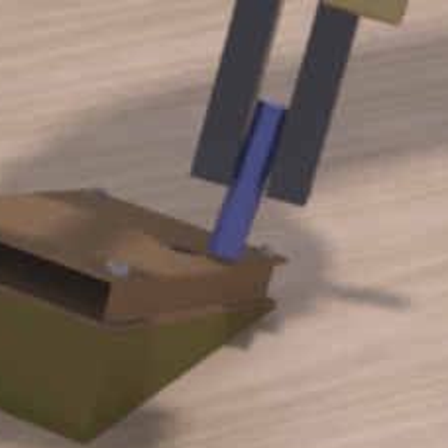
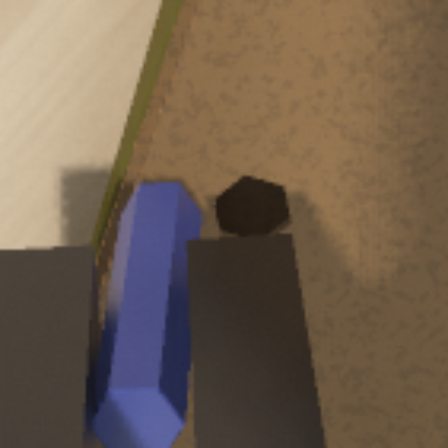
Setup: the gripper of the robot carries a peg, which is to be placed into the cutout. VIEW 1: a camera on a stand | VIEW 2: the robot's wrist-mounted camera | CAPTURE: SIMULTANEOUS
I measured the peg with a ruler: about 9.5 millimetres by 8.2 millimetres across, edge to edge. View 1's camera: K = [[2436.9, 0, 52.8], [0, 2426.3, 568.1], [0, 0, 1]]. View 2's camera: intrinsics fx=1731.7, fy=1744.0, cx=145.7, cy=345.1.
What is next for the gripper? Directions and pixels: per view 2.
Tilt the peg's rear end 4° right, pivoting on its leading end. Twist it 21° clockwise, as seen from its rear end. Move the peg 10.7 mm right and 1.6 mm away from the camera. Then guide it straight in.
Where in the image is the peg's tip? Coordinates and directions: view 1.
(223, 254)
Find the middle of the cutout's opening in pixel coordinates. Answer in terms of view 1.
(184, 250)
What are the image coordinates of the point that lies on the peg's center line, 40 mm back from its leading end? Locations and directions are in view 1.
(272, 113)
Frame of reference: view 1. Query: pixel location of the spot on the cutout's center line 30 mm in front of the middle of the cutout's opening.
(212, 144)
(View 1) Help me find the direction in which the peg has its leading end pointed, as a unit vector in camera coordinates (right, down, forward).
[-0.31, 0.90, 0.29]
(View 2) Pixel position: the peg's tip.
(161, 214)
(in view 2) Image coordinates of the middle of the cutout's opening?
(252, 211)
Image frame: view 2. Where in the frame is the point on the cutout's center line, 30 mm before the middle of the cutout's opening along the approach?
(267, 340)
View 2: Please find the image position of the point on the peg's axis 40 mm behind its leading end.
(138, 409)
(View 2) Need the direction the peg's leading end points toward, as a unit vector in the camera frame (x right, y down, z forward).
[0.06, -0.54, 0.84]
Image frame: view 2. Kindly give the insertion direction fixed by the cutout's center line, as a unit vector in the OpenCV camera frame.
[0.00, -0.51, 0.86]
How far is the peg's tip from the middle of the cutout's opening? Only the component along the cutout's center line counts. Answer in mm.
2.1 mm
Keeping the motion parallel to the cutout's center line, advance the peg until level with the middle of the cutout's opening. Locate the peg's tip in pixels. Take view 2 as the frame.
(161, 205)
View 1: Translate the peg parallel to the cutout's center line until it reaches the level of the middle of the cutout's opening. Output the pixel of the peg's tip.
(221, 261)
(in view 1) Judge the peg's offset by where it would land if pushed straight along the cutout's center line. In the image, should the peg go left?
Yes
